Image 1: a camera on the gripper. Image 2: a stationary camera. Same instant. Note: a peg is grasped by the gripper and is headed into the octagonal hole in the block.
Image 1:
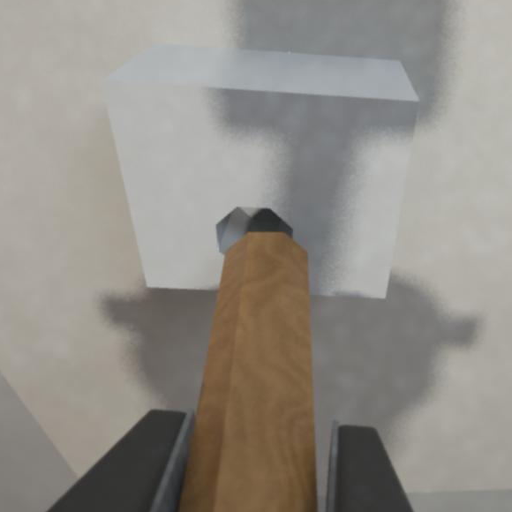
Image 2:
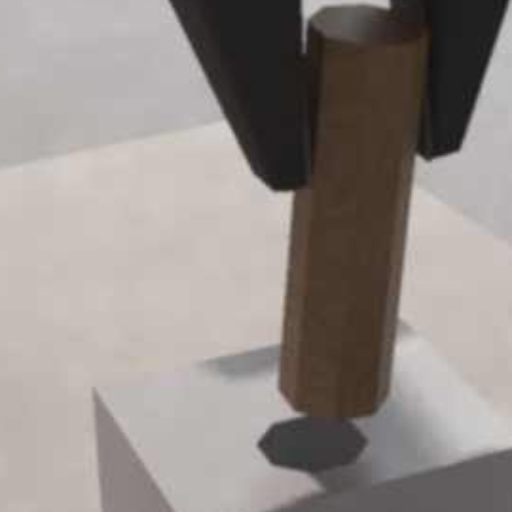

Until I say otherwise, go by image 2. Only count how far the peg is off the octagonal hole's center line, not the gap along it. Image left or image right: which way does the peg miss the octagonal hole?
Image right
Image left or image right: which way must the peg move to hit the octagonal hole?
Image left
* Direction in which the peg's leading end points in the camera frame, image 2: [-0.13, 0.89, 0.44]
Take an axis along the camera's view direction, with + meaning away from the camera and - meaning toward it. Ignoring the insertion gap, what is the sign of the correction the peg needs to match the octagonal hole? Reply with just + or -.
-
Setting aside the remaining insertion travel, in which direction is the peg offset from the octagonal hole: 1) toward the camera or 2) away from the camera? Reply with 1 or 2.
2
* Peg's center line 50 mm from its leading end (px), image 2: (356, 147)
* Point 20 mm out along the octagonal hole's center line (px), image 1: (242, 290)
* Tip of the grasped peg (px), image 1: (267, 264)
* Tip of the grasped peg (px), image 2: (333, 392)
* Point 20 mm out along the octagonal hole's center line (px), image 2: (311, 349)
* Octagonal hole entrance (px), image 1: (254, 240)
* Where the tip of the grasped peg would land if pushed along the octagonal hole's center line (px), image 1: (271, 241)
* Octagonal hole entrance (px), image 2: (312, 442)
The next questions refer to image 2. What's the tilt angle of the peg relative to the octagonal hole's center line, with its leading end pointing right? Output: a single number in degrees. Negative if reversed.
-5
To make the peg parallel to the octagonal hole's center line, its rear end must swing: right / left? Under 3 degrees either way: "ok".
Left
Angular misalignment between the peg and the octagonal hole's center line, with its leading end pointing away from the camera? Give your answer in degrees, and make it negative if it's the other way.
1
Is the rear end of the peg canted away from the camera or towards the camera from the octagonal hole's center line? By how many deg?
Towards, 1 degree
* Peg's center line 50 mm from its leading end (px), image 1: (253, 469)
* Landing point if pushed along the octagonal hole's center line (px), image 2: (334, 437)
